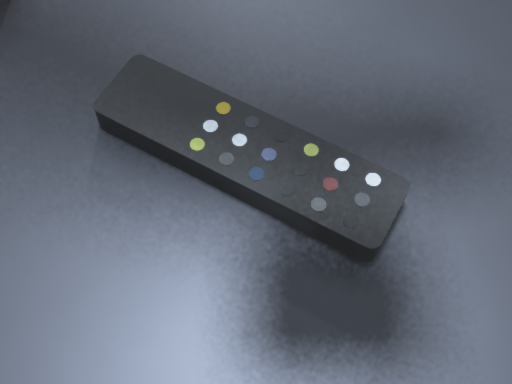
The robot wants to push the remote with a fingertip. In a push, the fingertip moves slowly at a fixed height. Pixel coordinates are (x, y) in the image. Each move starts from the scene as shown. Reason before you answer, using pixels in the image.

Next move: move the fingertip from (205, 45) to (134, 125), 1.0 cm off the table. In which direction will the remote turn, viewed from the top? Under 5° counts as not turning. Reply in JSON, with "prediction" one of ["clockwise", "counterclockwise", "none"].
Center of mass: (246, 152)
Looking along the push, its line passes 5.4 cm right of the center of mass.
Pushing on the right turns it counterclockwise.
Answer: {"prediction": "counterclockwise"}

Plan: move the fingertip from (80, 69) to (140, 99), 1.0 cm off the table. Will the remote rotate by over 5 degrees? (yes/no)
Center of mass: (246, 152)
The line of the push goes through the center of mass.
That leaves almost no lever to turn it.
Answer: no

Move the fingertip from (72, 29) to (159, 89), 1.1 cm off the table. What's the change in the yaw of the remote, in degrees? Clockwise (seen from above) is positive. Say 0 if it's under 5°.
Center of mass: (246, 152)
The line of the push goes through the center of mass.
That leaves almost no lever to turn it.
Answer: 0

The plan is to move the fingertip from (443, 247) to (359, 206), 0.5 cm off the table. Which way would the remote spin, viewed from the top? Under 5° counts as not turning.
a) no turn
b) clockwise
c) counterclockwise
Center of mass: (246, 152)
Looking along the push, its line passes 0.2 cm right of the center of mass.
That leaves almost no lever to turn it.
Answer: a

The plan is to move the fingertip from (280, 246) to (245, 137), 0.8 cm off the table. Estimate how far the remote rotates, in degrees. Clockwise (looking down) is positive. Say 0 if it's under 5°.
Center of mass: (246, 152)
Looking along the push, its line passes 0.2 cm right of the center of mass.
The fingertip meets that side 45° from head-on, so it slides along it, and the force ends up right of the center of mass.
That turns it counterclockwise.
Answer: -19

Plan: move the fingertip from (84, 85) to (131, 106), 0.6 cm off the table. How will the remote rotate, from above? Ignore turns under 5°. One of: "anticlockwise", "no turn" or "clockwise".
Center of mass: (246, 152)
Looking along the push, its line passes 0.1 cm right of the center of mass.
That leaves almost no lever to turn it.
Answer: no turn

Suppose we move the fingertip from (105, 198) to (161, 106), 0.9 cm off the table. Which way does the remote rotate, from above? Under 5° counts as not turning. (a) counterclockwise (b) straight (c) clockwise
Center of mass: (246, 152)
Looking along the push, its line passes 5.0 cm left of the center of mass.
Pushing on the left turns it clockwise.
Answer: c

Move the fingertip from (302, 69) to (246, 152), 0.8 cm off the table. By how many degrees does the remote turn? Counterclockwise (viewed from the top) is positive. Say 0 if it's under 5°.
Center of mass: (246, 152)
The line of the push goes through the center of mass.
That leaves almost no lever to turn it.
Answer: 0
